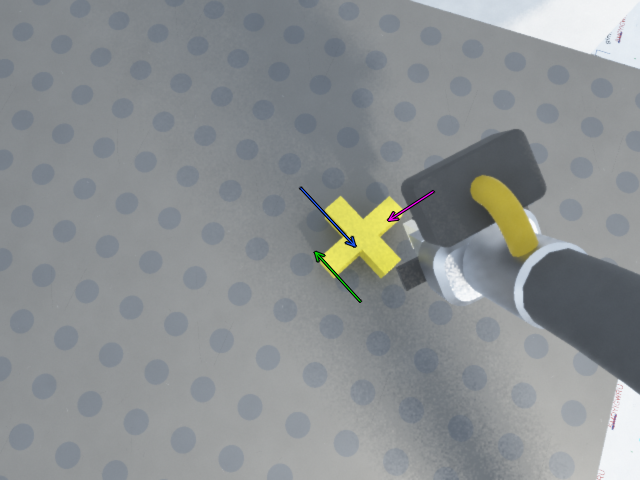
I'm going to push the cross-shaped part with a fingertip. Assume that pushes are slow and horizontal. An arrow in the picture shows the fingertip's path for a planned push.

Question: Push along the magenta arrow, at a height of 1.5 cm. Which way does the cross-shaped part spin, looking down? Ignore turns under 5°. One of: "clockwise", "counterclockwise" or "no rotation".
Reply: no rotation
